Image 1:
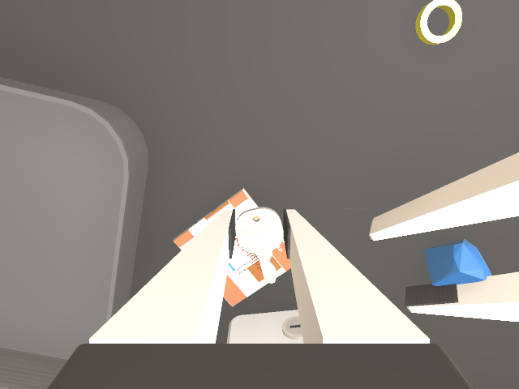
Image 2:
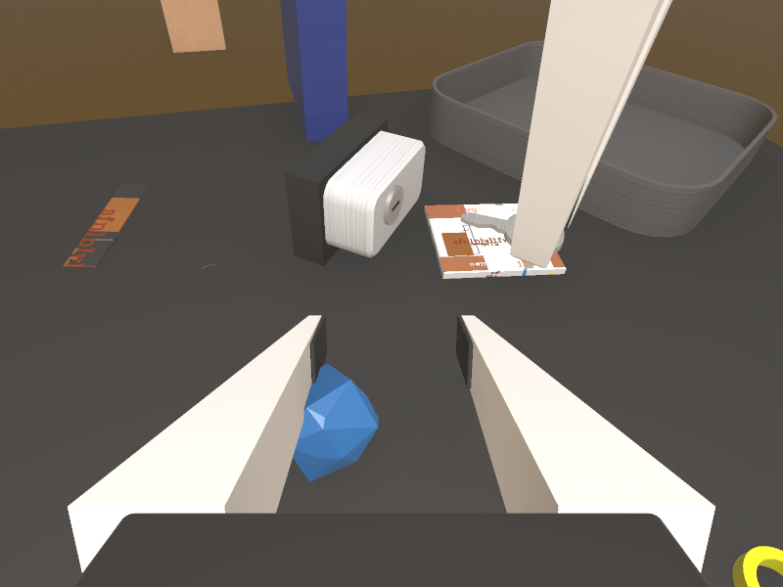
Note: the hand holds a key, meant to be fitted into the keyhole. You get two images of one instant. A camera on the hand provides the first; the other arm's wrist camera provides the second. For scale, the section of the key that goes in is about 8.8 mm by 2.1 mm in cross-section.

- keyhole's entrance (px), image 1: (297,326)
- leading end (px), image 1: (272,282)
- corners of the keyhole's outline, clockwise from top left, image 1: (289,325), (304,324), (304,326), (290,328)
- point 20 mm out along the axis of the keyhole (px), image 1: (294,298)
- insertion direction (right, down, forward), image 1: [0.11, 0.95, 0.28]
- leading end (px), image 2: (461,217)
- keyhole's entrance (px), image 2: (395,205)
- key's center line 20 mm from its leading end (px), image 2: (502,226)
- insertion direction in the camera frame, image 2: [-0.91, -0.32, 0.26]
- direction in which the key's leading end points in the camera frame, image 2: [-0.95, -0.24, 0.18]
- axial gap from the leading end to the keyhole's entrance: 29.7 mm
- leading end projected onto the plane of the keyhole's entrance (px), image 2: (404,201)
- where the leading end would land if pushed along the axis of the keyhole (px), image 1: (277,323)
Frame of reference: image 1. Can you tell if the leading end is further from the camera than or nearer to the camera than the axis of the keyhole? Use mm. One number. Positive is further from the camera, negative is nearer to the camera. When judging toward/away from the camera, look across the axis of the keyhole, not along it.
4.4
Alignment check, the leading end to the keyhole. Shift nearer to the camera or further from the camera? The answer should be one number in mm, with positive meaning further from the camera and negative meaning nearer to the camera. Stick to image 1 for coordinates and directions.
-4.4
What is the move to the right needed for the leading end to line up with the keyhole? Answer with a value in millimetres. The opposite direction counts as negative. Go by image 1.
12.2
